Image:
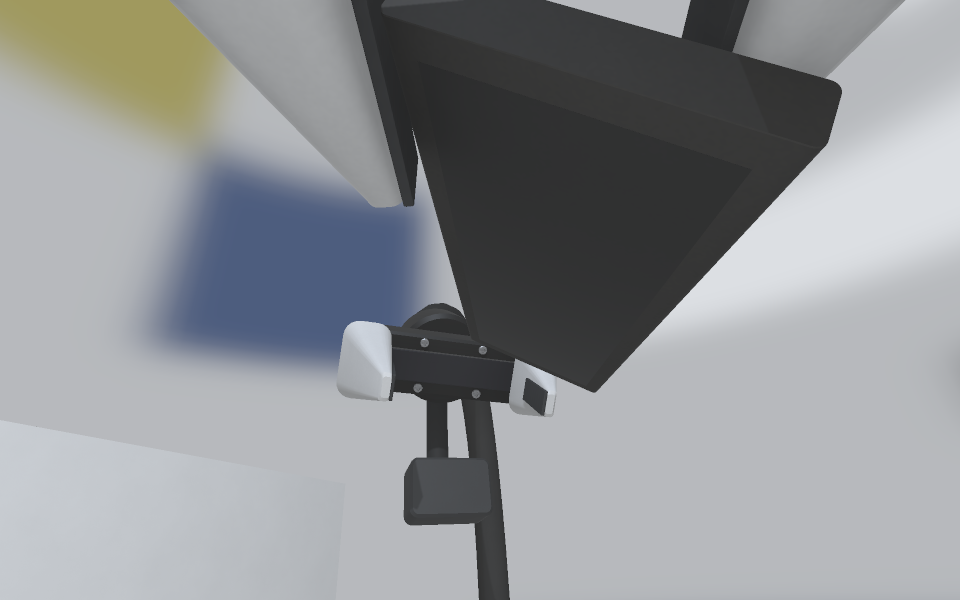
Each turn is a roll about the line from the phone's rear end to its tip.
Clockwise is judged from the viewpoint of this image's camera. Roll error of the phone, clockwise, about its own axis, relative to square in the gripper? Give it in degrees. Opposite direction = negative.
28
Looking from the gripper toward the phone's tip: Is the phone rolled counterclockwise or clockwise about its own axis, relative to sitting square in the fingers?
Clockwise
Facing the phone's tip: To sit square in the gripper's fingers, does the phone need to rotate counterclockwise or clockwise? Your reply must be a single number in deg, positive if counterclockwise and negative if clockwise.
-28
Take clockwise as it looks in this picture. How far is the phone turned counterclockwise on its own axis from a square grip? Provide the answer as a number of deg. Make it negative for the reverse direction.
-28
